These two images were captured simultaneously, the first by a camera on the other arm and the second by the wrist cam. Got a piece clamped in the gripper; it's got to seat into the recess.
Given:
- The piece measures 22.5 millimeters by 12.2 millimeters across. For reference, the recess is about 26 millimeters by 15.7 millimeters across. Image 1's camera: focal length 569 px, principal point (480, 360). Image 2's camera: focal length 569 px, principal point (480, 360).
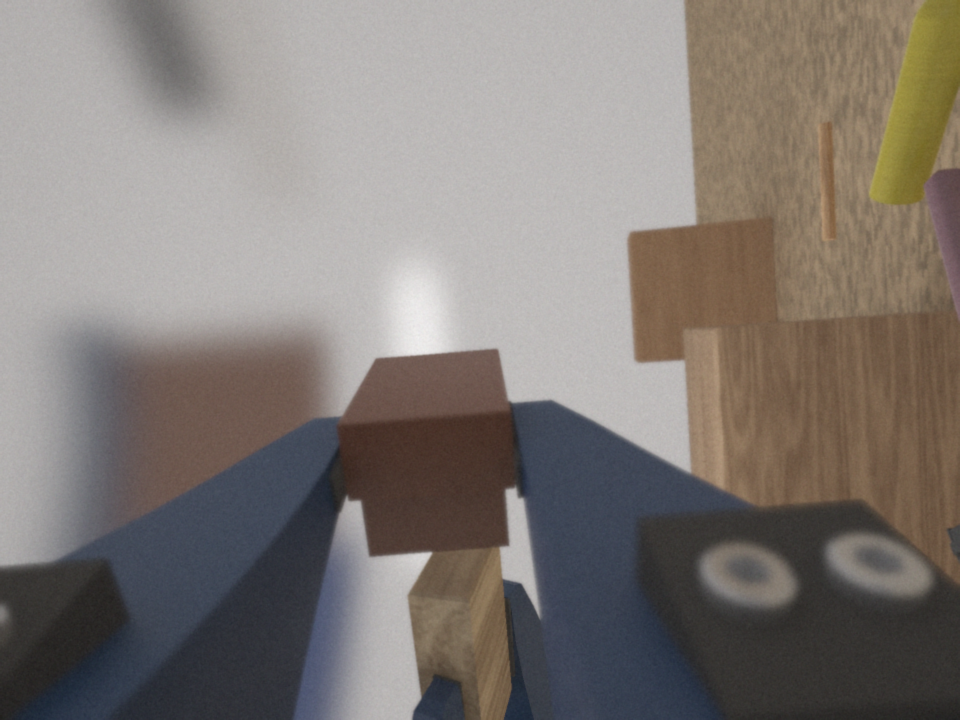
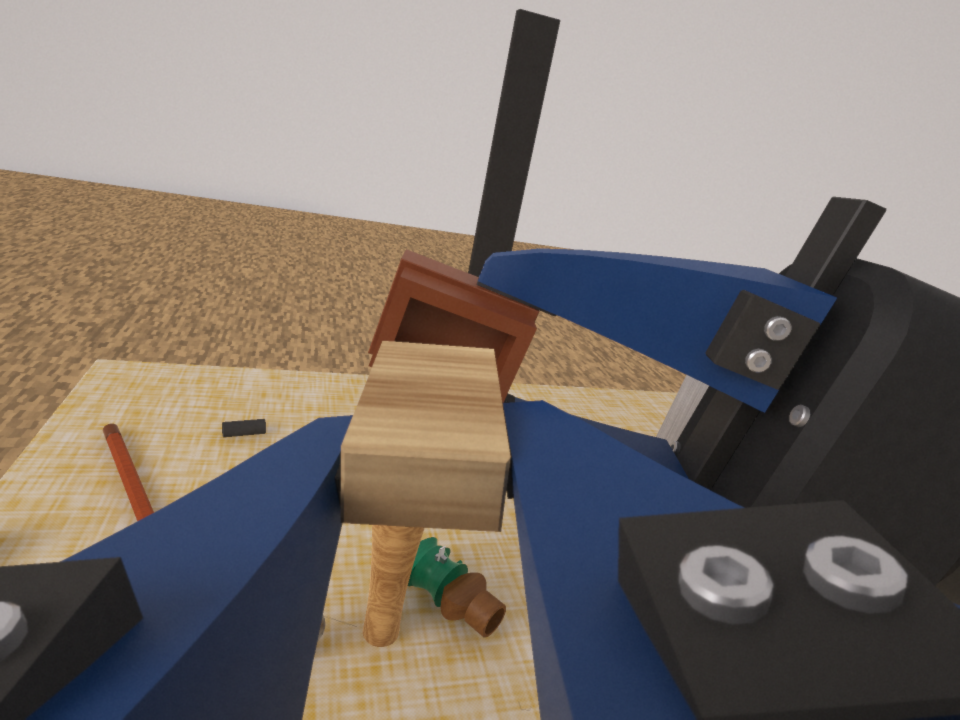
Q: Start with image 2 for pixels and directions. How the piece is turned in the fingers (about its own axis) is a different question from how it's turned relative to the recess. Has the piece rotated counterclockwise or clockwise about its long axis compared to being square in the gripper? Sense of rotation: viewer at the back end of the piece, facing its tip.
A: Clockwise

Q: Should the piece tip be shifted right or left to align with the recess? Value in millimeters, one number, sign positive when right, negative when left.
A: 2.9

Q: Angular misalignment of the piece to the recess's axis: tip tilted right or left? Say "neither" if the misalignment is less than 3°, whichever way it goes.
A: neither

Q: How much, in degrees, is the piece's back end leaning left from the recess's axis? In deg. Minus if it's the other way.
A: 0

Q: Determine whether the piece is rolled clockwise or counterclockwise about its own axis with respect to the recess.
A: Counterclockwise

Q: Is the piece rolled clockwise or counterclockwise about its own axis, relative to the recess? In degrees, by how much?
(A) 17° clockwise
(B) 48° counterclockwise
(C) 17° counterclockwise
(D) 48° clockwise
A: C
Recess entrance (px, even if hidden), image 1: (443, 499)
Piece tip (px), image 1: (456, 559)
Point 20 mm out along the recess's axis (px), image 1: (453, 588)
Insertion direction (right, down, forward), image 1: [-0.08, -0.96, -0.28]
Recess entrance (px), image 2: (452, 347)
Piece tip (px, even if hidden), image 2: (436, 371)
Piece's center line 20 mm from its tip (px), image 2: (432, 415)
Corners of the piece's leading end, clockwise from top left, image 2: (385, 342), (490, 350), (485, 399), (384, 392)
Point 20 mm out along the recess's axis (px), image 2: (450, 381)
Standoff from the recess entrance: 15.2 mm
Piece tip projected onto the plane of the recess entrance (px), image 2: (439, 347)
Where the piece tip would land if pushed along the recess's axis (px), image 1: (449, 491)

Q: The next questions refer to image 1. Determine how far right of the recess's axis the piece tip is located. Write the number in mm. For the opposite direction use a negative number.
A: 1.2

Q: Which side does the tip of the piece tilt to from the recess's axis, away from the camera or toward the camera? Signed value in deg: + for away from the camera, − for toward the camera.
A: 0

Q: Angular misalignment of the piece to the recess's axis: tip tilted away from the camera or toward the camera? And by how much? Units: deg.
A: 0°
